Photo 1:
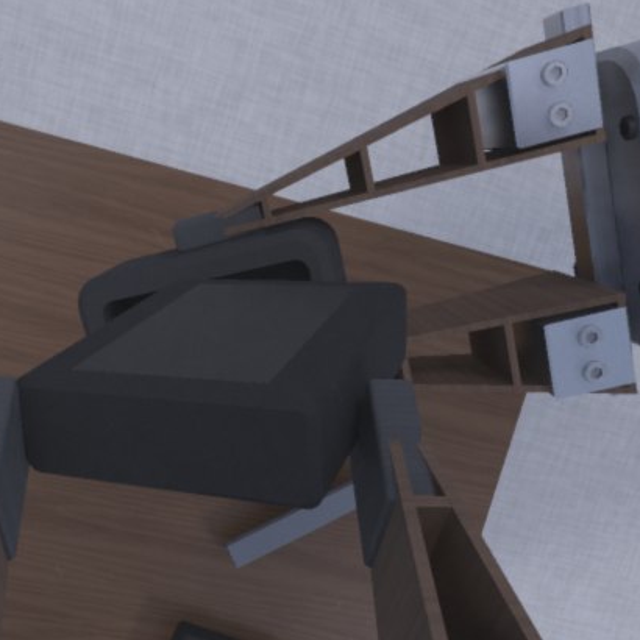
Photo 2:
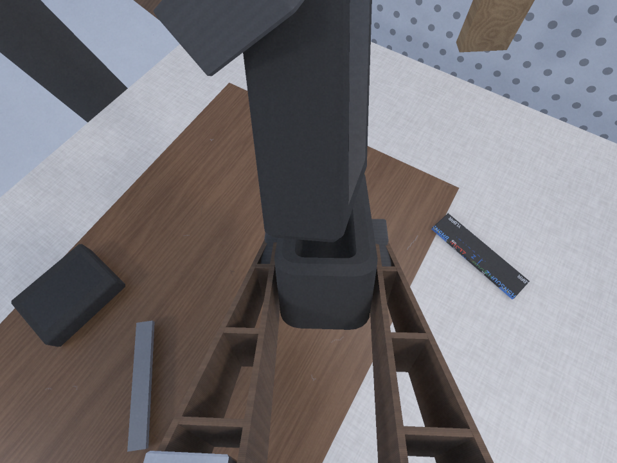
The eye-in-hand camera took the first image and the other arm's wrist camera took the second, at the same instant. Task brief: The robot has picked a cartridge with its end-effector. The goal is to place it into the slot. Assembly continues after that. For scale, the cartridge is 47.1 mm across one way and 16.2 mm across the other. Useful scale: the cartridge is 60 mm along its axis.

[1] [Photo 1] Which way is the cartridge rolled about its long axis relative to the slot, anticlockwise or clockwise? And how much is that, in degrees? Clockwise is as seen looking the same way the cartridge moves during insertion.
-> clockwise, 11.1°

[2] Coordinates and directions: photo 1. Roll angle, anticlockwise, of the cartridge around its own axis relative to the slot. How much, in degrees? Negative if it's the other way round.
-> -11.1

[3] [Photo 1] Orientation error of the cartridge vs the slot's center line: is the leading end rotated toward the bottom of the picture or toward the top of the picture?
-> up

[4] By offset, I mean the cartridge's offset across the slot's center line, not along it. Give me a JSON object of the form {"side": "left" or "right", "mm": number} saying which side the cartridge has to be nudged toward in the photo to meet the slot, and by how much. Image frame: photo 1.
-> {"side": "left", "mm": 19}

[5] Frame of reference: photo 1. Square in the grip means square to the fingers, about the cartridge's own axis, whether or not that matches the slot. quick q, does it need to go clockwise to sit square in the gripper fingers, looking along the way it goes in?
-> yes

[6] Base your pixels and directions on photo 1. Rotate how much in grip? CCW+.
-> -5.7°

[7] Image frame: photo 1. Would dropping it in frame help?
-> Yes

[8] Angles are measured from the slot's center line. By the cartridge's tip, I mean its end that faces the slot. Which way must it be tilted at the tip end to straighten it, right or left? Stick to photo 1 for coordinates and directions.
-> left

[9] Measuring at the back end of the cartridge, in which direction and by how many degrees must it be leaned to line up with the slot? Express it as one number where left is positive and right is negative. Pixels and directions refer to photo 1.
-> -10.1°
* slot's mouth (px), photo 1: (207, 318)
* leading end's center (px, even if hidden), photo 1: (284, 318)
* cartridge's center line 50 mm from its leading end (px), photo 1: (181, 416)
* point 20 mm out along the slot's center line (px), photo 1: (186, 340)
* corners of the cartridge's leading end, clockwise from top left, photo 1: (179, 283), (400, 287), (399, 357), (185, 345)
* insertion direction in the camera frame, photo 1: [0.28, -0.31, 0.91]
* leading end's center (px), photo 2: (325, 196)
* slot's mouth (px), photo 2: (326, 206)
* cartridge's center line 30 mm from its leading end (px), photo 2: (321, 65)
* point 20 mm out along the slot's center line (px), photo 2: (327, 150)
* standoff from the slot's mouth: 0.017 m
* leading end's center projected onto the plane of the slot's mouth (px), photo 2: (324, 247)
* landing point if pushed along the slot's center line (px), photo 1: (295, 301)
